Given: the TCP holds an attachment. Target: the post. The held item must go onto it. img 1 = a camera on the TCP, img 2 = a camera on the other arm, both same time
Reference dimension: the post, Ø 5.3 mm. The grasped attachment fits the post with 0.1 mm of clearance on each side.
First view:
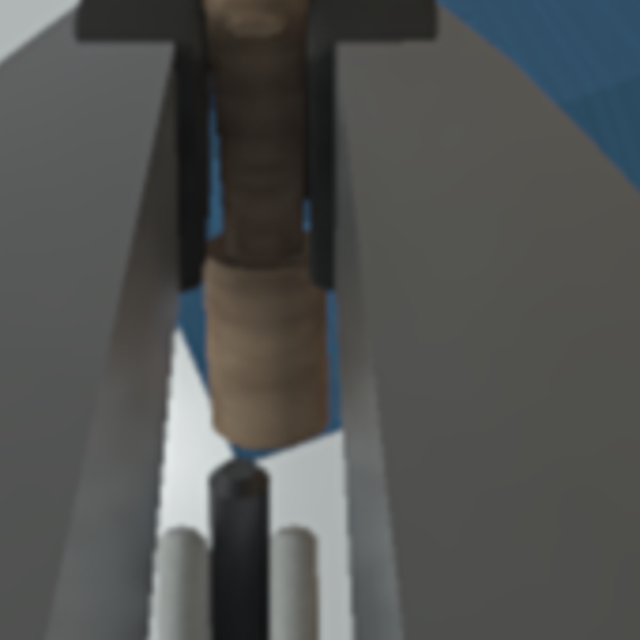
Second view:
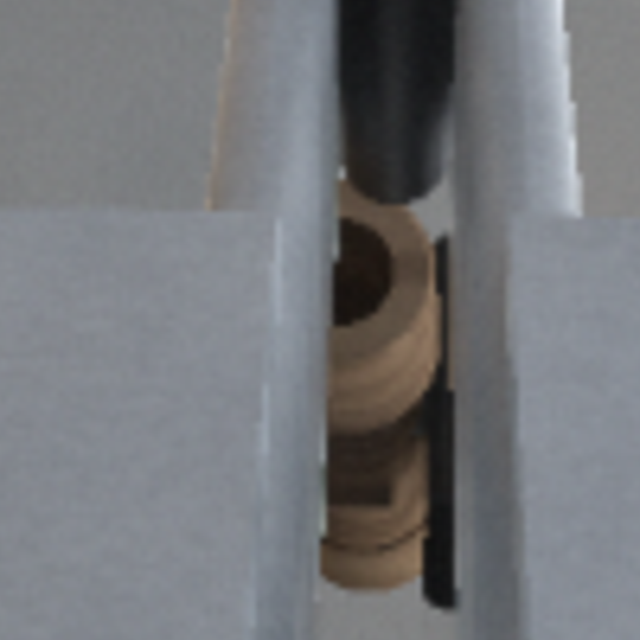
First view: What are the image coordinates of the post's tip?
[238, 467]

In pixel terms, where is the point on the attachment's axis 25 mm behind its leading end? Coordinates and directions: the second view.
[353, 387]

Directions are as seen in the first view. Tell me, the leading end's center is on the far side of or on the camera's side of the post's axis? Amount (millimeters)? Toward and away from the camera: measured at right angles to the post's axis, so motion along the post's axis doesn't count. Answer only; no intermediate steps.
Camera's side, 3.2 mm

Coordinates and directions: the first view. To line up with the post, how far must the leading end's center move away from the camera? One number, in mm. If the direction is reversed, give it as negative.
3.2

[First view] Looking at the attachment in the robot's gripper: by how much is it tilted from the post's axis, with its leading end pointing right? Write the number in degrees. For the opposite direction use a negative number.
1

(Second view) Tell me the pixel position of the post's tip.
[394, 163]

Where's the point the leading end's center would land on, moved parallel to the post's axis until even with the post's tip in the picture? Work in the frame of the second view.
[337, 222]

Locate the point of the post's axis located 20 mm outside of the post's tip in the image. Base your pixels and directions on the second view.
[391, 311]

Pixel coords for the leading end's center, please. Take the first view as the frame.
[270, 422]

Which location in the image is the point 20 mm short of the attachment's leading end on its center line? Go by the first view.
[262, 184]

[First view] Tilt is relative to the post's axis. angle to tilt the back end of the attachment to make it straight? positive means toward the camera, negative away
+7°

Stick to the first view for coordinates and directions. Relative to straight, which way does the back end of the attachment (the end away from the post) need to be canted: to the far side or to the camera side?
Camera side

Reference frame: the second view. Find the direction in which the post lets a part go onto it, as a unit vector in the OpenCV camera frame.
[0.02, -0.43, -0.90]

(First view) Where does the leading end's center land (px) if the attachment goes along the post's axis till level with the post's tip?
[270, 491]

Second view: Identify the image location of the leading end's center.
[338, 271]

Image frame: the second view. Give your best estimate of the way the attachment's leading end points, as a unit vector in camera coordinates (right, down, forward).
[0.00, -0.32, -0.95]

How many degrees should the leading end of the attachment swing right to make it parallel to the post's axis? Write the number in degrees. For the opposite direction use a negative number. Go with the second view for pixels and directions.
1

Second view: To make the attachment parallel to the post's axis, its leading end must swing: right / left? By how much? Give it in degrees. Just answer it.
Right, 1°
